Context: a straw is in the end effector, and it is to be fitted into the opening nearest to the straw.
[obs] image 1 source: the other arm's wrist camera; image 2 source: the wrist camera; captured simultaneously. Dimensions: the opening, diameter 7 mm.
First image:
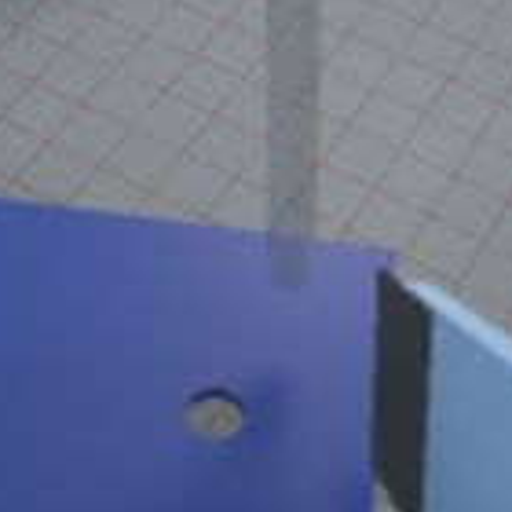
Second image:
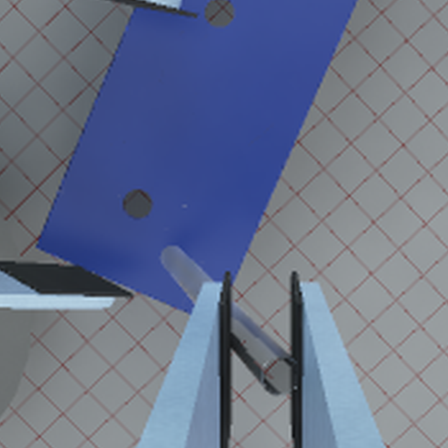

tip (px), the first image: (290, 274)
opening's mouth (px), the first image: (215, 413)
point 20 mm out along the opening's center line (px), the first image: (225, 314)
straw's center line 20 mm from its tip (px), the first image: (292, 135)
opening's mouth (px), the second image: (137, 204)
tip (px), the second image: (172, 257)
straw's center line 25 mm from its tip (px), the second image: (188, 274)
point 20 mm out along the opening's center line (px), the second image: (127, 213)
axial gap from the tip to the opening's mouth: 11.8 mm
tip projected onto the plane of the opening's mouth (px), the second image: (176, 249)
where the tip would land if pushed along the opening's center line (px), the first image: (281, 332)
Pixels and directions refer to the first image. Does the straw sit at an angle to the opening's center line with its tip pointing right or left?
right
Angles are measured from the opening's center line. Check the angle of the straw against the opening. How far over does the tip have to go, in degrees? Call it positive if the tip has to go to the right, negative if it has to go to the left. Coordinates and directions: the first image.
-5°
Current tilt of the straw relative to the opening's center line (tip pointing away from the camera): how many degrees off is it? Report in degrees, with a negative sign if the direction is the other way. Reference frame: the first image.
-11
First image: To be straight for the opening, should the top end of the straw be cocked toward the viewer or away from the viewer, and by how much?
Toward the viewer, 11°
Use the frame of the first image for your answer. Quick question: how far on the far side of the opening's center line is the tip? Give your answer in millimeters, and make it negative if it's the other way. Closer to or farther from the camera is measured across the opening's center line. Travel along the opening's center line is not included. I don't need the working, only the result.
+12.6
